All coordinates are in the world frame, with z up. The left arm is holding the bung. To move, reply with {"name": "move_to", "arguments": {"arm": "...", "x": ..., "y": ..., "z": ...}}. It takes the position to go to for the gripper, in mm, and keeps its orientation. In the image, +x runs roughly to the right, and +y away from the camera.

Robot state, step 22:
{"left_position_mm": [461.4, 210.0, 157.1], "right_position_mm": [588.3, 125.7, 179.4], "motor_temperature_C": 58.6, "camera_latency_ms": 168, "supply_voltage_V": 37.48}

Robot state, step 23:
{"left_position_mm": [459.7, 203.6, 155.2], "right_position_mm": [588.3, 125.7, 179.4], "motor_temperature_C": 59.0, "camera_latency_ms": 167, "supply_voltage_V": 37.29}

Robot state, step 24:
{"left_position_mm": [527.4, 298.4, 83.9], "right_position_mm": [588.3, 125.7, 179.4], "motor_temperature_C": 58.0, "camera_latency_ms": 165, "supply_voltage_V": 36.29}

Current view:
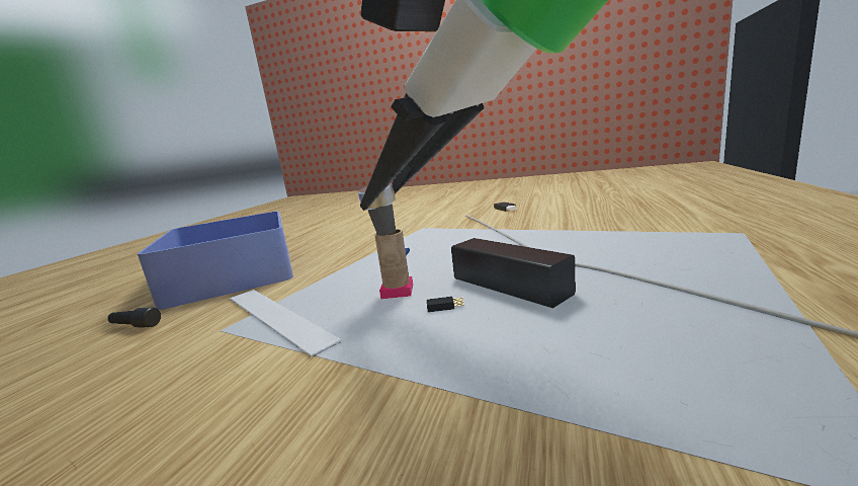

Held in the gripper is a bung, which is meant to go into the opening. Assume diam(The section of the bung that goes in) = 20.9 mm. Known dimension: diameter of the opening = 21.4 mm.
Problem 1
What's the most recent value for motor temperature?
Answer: 58.0 C
